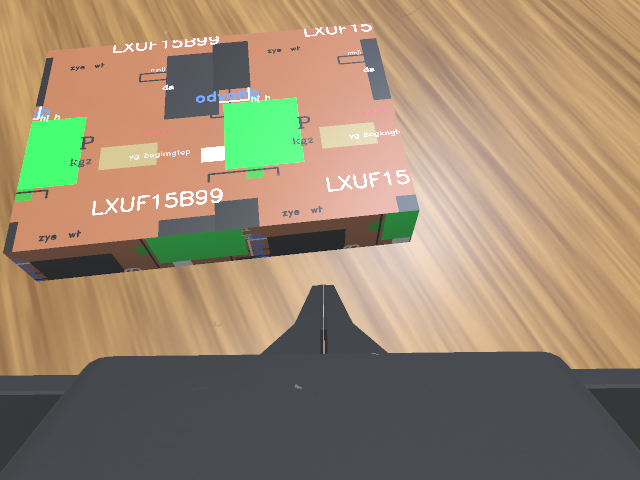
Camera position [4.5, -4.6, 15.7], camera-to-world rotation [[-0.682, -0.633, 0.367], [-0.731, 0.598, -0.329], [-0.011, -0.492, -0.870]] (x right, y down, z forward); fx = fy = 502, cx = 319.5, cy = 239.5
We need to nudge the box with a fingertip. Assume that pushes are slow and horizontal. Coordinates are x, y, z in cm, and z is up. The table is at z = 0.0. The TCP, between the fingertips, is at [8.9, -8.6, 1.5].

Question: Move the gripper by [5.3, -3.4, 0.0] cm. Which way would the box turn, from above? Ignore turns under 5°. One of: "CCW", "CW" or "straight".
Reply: CCW

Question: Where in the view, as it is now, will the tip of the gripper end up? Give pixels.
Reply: [291, 142]

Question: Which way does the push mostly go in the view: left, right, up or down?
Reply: up

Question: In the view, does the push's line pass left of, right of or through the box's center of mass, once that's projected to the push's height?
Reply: Right of it
